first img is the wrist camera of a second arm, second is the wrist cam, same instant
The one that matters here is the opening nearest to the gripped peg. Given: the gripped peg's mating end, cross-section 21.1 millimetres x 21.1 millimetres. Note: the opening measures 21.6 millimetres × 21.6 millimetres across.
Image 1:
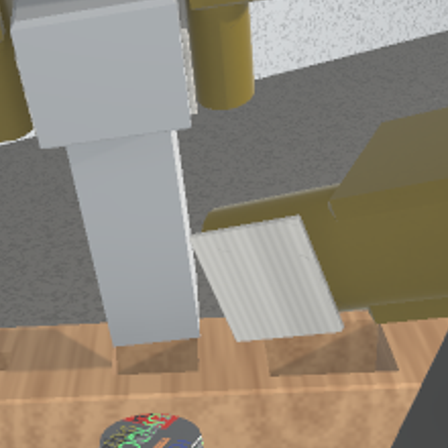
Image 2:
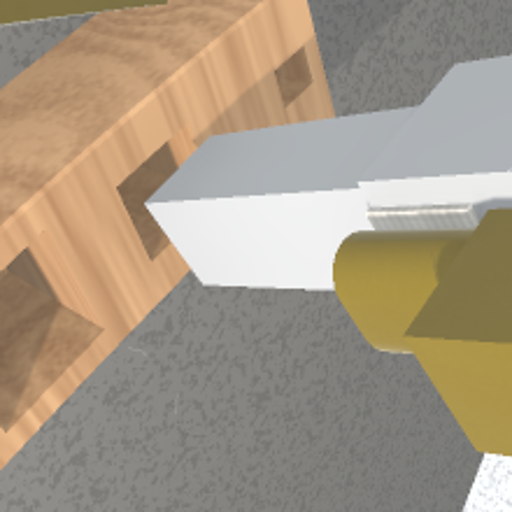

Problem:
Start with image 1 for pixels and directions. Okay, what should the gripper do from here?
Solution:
Tilt the gripped peg's tail end 5° right and 21° away from the camera, pivoting on its tip. Shift the gripped peg 0.8 mm left and 0.7 mm away from the camera. Then push it straight in.
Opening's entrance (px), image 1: (155, 354)
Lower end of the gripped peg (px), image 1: (155, 311)
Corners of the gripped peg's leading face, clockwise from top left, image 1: (113, 286), (196, 276), (200, 337), (113, 346)
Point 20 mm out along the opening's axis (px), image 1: (150, 280)
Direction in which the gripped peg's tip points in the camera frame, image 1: [0.19, 0.61, 0.77]
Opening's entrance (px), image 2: (169, 192)
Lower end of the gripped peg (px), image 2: (206, 210)
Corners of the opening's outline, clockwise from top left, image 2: (116, 187), (188, 122), (216, 197), (151, 262)
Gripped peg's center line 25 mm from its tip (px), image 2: (289, 205)
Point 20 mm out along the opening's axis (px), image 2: (237, 222)
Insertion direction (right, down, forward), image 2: [-0.82, -0.31, 0.48]
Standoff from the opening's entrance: 12.1 mm
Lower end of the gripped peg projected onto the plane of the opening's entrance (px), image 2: (165, 192)
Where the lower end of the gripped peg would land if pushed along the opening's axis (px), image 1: (158, 355)
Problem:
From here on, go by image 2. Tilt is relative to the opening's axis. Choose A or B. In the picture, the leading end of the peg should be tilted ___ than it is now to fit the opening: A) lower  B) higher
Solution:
B
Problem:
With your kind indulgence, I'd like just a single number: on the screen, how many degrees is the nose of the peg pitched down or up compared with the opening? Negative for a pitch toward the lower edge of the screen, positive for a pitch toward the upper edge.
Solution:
-15°
